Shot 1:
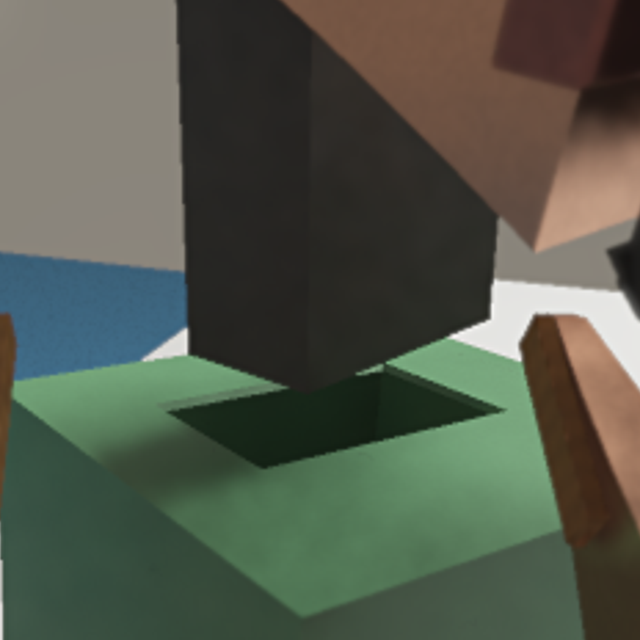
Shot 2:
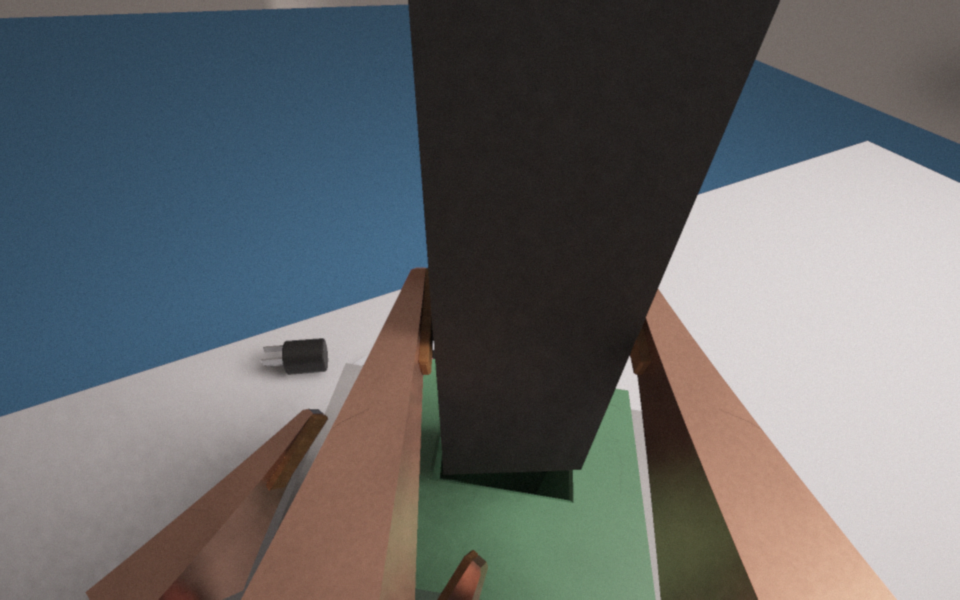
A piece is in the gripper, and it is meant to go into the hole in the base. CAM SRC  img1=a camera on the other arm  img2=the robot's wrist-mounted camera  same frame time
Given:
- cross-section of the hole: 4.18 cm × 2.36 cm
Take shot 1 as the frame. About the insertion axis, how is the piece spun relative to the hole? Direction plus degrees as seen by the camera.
CCW 10°
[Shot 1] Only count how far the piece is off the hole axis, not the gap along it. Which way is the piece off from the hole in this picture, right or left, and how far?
Right, 1 mm
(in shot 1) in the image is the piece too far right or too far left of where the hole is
too far right
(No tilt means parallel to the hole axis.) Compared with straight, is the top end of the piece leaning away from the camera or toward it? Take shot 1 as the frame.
Toward
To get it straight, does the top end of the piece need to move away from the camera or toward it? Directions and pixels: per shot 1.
Away
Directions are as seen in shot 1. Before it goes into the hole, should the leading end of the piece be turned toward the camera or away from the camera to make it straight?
toward
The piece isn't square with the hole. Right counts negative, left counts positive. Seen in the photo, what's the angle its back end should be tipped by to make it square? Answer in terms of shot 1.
-3°
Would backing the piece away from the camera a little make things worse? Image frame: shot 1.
No
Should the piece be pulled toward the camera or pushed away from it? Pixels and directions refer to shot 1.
pushed
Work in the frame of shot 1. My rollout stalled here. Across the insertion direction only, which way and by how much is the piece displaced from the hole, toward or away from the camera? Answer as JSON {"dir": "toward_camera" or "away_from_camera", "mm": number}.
{"dir": "toward_camera", "mm": 1}
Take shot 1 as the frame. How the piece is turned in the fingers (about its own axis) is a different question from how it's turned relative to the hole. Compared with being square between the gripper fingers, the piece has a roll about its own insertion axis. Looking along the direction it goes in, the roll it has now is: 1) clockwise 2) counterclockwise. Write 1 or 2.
2
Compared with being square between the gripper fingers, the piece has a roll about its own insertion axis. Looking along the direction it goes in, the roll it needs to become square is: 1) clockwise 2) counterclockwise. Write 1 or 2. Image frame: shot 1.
1
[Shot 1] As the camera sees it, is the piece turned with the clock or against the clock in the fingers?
against
